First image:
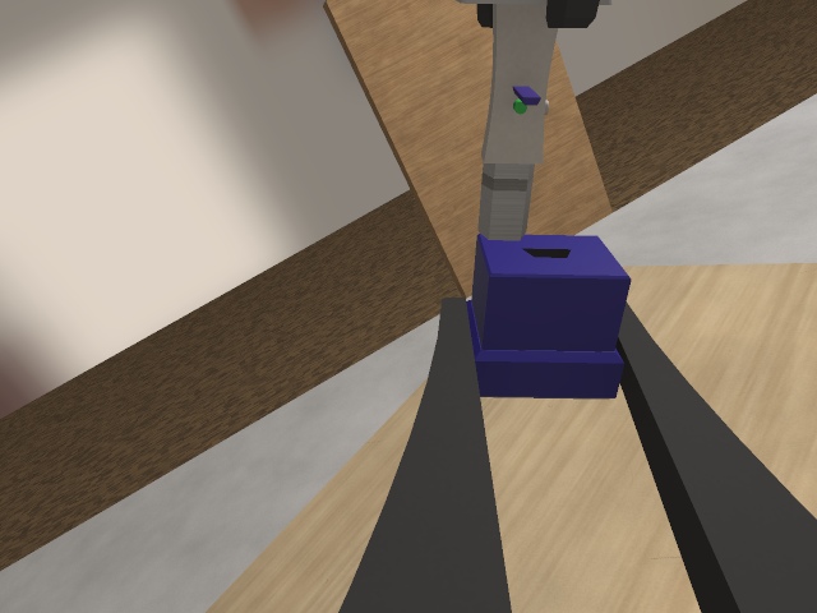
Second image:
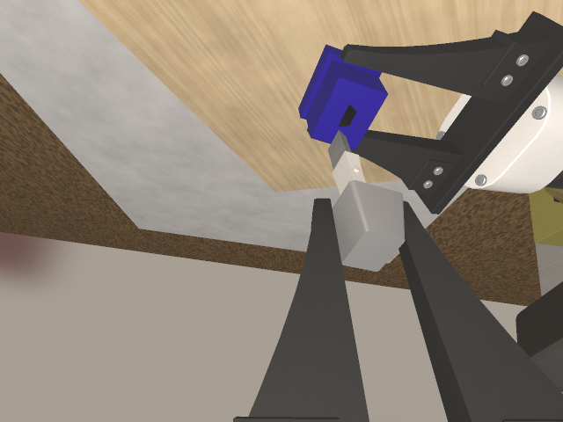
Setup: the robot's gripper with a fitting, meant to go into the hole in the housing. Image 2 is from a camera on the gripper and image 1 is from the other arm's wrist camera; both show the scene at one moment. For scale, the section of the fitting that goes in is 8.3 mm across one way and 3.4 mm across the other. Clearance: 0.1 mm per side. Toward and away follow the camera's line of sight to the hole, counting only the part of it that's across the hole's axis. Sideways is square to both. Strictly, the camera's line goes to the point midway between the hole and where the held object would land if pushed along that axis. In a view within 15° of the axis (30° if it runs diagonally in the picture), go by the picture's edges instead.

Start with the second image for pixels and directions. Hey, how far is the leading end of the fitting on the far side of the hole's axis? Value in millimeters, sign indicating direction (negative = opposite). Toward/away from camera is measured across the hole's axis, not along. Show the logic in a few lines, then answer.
The second image: tip at [337, 140], hole at [348, 117]
The first image: tip at [503, 236], hole at [548, 253]
Let g be the gap along the axis, d the offset away from the second image's camera, and s the offset to the right in the second image
s ≈ -5.7 mm
In the second image it looks 5.8 mm out along the axis: 0.53 g + 0.84 d + 0.03 s = 5.8
In the first image it looks 1.8 mm out along the axis: 0.92 g - 0.33 d - 0.2 s = 1.8
Solving: g = 2.7 mm, d = 5.4 mm
Answer: 5.4
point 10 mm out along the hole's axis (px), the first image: [557, 196]
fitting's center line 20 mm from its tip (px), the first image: [515, 113]
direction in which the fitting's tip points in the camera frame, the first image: [-0.01, 0.87, 0.49]
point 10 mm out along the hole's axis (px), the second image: [354, 133]
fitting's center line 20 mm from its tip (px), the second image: [349, 178]
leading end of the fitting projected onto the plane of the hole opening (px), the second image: [336, 136]
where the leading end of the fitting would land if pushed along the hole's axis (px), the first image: [501, 251]
